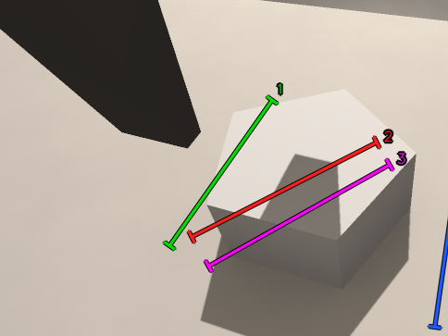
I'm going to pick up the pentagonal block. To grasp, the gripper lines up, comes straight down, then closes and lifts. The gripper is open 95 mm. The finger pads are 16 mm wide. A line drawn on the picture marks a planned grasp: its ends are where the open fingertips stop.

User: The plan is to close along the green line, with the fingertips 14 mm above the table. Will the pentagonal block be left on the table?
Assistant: Yes
